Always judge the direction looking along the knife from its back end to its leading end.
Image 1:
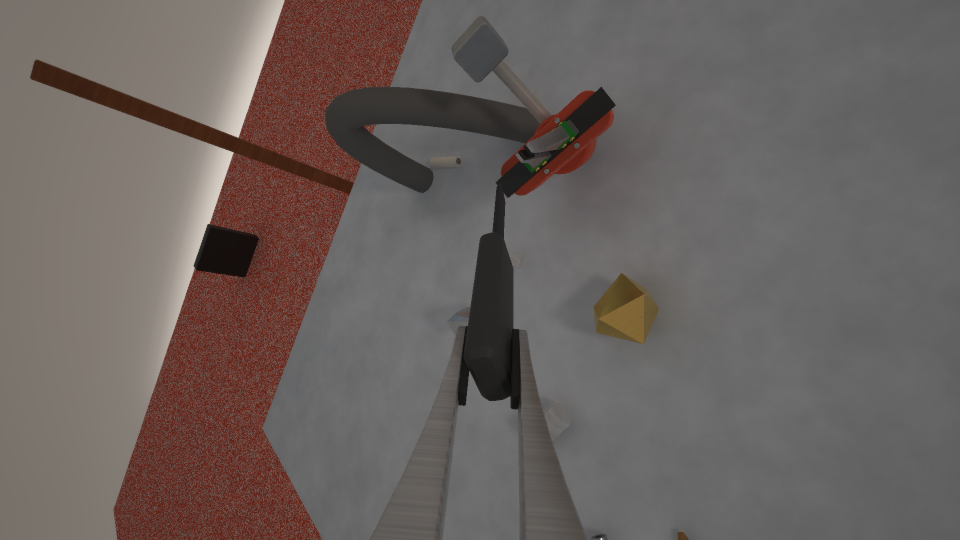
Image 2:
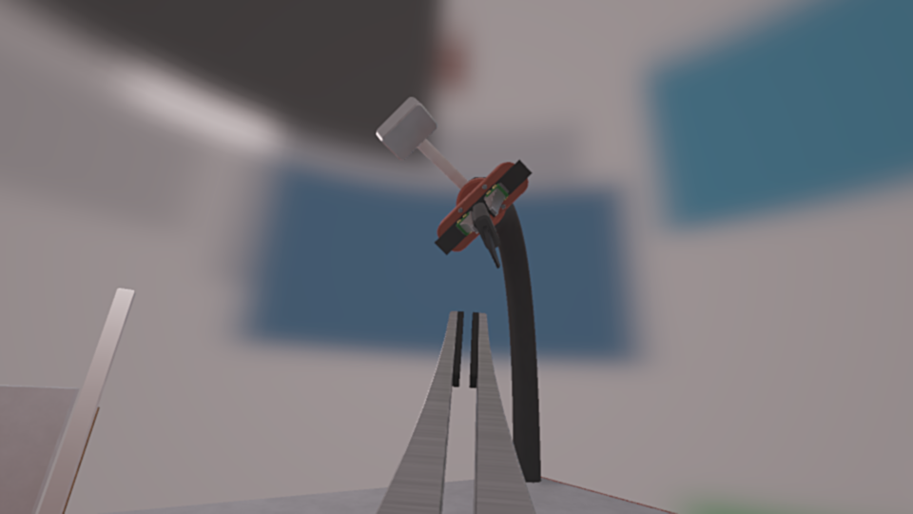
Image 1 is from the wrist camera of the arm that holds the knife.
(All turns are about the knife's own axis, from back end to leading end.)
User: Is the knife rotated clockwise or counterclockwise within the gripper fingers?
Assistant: Counterclockwise
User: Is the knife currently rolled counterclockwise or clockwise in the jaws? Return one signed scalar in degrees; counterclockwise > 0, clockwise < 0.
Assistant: 19
